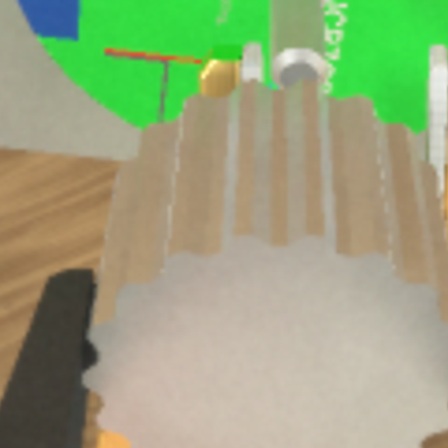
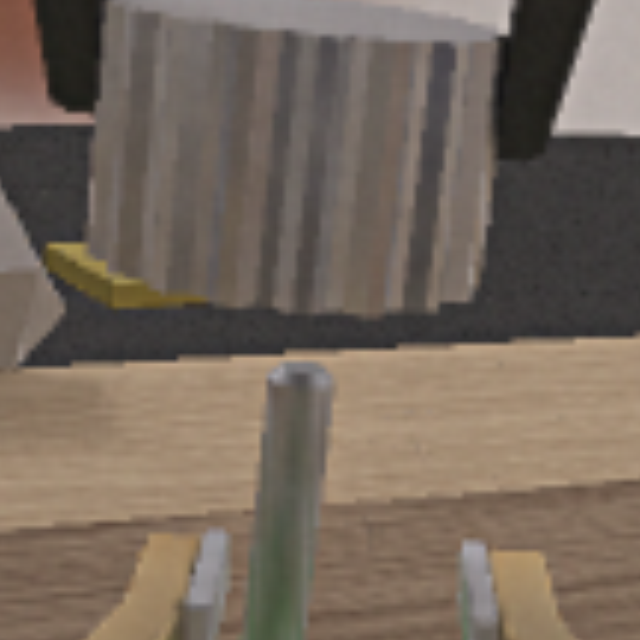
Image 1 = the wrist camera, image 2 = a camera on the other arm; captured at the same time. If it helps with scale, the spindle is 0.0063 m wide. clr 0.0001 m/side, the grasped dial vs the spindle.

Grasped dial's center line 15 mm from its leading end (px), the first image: [277, 322]
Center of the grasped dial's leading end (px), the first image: [277, 212]
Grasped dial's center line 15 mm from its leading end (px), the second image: [299, 89]
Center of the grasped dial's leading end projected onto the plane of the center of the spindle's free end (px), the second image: [269, 391]
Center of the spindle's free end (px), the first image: [299, 77]

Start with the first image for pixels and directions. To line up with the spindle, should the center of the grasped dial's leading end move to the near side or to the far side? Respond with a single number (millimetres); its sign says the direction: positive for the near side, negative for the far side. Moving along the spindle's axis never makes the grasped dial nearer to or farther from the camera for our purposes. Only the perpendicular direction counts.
9
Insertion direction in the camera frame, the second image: [-0.09, 0.94, 0.34]
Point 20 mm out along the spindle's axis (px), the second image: [325, 154]
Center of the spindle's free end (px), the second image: [302, 366]

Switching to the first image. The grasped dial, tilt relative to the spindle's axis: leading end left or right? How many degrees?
0°
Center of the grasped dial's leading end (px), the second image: [282, 261]

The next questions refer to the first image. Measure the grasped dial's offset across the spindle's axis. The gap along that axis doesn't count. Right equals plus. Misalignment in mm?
-3 mm

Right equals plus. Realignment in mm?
3 mm
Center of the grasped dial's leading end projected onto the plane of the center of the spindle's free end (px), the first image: [277, 140]
